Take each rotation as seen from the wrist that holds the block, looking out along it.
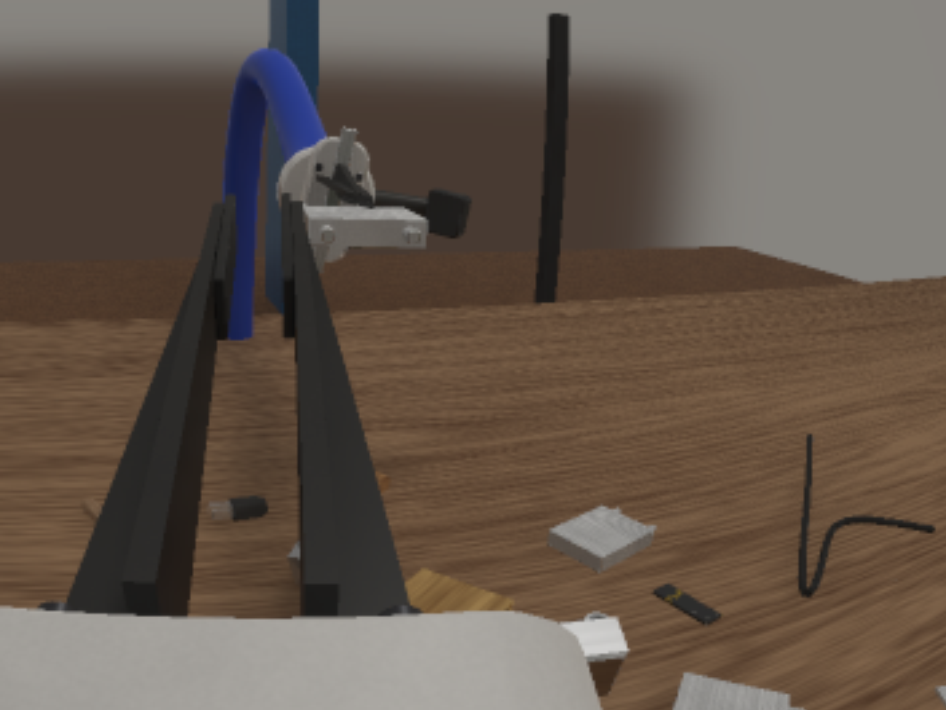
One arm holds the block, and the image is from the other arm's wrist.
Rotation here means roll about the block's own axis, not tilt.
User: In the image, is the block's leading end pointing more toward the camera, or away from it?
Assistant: toward
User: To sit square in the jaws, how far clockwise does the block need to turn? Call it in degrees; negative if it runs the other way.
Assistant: -12
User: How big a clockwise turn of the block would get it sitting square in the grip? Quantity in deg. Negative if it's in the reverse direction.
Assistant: -12
